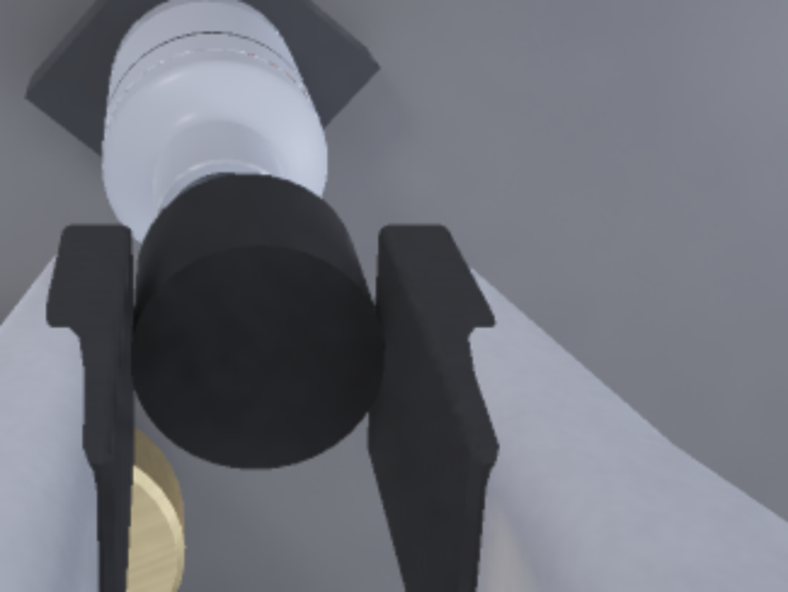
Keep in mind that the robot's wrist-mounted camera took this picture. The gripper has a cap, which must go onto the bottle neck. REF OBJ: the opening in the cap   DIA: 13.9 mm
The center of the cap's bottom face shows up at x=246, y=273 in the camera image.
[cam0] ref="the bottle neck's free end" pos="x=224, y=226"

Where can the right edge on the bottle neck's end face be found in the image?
x=294, y=214

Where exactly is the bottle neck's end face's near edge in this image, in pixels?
x=213, y=161

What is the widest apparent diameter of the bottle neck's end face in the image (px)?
141 px

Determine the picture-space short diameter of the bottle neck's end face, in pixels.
128 px

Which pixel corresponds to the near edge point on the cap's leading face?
x=230, y=173

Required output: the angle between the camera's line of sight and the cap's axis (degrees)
29 degrees

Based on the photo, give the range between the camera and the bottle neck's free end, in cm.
9.5 cm

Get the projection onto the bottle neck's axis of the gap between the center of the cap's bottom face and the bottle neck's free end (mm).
9 mm

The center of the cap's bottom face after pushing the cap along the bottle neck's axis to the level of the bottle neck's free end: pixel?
x=237, y=224

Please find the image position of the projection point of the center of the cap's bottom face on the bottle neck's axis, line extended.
x=231, y=275

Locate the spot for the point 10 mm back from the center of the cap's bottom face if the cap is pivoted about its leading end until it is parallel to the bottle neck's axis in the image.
x=259, y=343
